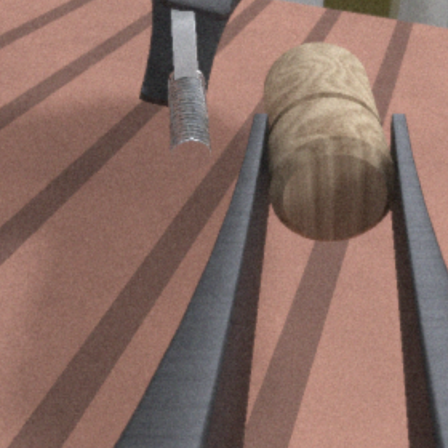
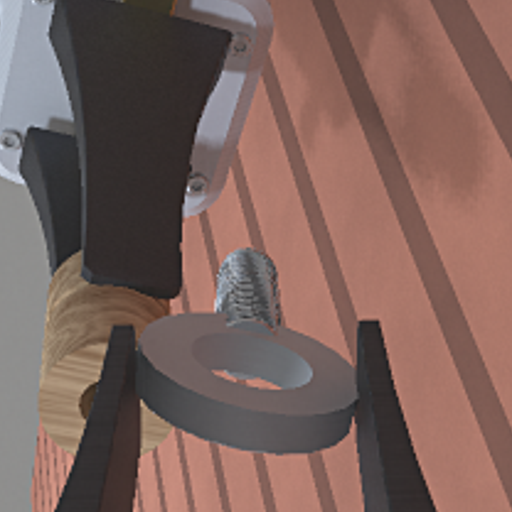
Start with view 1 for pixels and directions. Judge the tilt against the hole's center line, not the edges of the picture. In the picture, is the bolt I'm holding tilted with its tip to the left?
No
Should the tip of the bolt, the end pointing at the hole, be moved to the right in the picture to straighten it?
No
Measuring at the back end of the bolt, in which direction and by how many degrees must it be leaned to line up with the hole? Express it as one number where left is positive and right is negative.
-4°
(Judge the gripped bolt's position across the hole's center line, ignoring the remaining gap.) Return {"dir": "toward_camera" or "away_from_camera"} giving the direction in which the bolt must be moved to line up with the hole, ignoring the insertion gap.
{"dir": "toward_camera"}
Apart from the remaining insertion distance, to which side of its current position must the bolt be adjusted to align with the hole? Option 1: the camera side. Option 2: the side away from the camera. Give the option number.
1
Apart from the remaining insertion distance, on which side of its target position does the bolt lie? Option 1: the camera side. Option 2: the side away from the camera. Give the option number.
2
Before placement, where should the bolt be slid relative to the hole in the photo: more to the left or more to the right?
It should be slid more to the right.
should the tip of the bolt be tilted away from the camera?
no
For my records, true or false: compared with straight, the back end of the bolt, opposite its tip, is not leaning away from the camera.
True
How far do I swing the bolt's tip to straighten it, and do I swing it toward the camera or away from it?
7°, toward the camera
